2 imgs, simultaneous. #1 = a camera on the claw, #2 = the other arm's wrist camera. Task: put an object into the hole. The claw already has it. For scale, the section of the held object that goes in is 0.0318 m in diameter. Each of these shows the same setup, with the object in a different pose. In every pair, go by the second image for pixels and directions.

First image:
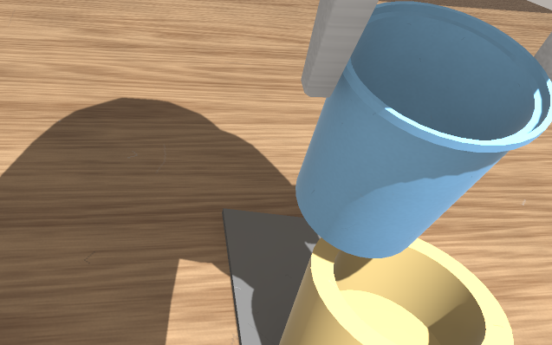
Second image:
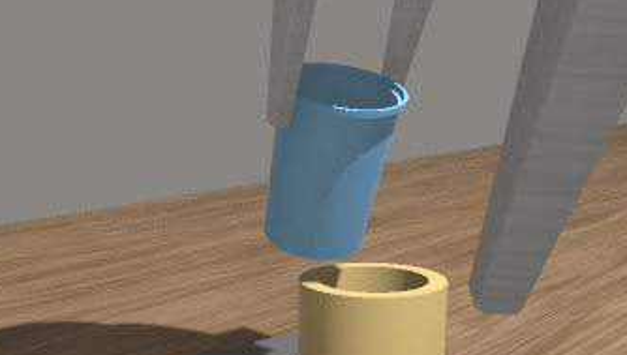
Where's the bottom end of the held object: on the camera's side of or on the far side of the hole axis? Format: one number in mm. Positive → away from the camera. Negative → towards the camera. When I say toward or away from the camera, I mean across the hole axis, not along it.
4.8

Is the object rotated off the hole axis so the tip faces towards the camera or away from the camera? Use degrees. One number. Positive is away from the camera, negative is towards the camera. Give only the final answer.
17

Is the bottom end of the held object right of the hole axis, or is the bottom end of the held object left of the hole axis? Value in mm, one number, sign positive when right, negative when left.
-19.4

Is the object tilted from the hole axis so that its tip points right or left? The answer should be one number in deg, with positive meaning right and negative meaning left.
-10
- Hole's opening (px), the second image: [372, 278]
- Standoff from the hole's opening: 13.2 mm

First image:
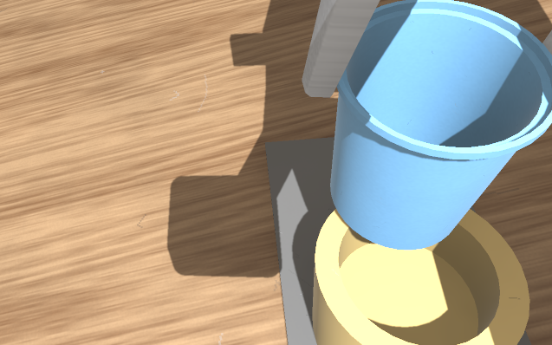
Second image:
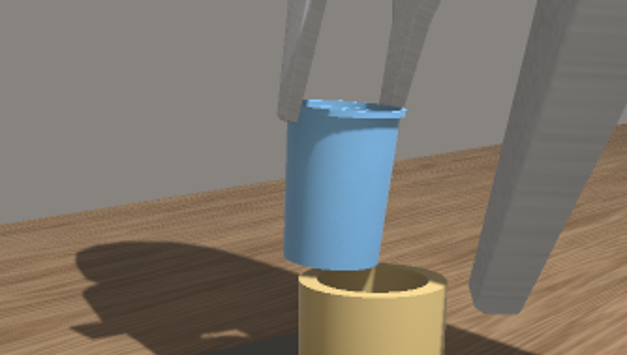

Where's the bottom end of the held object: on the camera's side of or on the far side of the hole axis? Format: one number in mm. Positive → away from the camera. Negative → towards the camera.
14.1

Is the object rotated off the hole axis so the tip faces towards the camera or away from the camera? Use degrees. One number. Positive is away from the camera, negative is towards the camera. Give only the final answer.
2

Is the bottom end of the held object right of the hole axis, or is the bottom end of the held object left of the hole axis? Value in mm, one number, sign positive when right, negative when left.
-13.7

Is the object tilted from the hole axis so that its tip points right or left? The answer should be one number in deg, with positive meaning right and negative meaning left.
-4
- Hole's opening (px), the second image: [372, 278]
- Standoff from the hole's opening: 3.5 mm

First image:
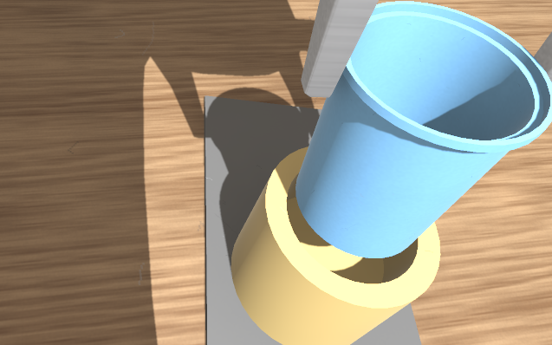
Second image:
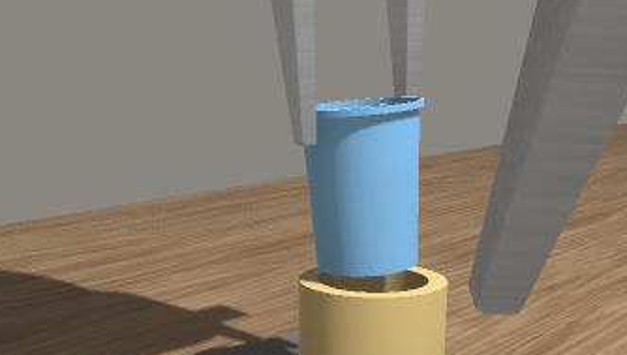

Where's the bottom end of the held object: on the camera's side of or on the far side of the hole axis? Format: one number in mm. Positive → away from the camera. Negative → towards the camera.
1.6

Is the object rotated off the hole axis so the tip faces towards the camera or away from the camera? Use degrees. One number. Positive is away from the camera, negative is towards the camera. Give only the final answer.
1

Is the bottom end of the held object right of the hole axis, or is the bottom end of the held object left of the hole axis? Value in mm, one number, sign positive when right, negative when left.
-1.8

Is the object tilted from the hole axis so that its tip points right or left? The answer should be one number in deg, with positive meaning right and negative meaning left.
4
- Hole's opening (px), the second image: [372, 278]
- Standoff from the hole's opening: 4.5 mm

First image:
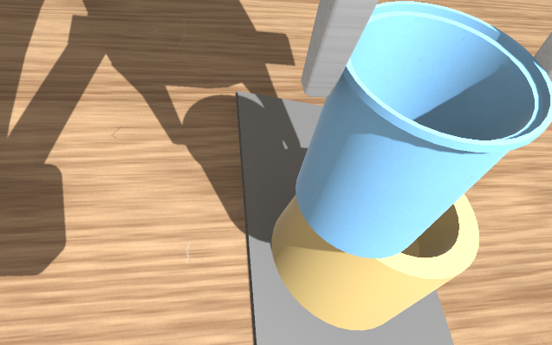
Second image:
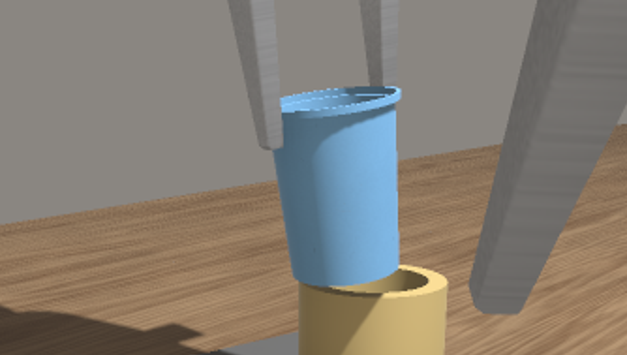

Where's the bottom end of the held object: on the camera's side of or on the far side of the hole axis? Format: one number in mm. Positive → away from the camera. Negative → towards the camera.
-18.9

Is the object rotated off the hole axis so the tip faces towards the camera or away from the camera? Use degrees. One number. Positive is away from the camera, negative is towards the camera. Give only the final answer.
6

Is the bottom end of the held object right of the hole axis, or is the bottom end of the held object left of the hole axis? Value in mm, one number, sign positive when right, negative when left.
-8.3

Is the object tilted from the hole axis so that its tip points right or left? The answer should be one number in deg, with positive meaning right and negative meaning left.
6
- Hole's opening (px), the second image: [372, 278]
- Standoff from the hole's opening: 7.7 mm

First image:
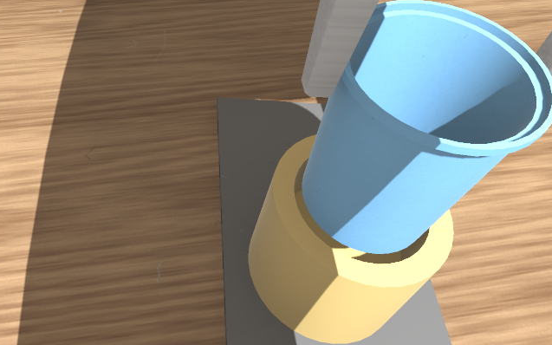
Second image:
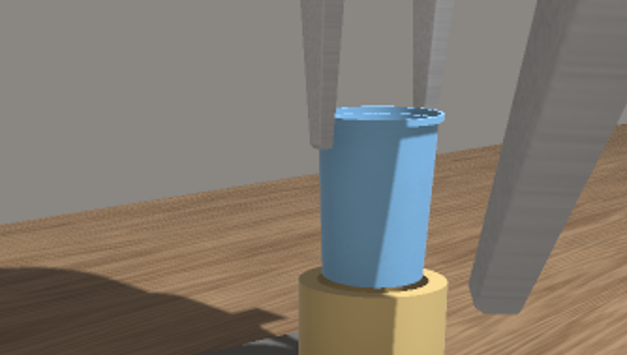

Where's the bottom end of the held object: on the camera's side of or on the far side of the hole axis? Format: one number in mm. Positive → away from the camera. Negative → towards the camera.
0.1

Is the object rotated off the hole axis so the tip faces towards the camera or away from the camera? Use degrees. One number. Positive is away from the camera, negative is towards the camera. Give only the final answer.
3

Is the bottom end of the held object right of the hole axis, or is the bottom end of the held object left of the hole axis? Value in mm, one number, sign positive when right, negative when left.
-0.1

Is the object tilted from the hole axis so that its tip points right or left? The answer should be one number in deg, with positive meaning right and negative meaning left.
-1
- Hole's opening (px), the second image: [372, 278]
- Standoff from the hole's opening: 1.8 mm
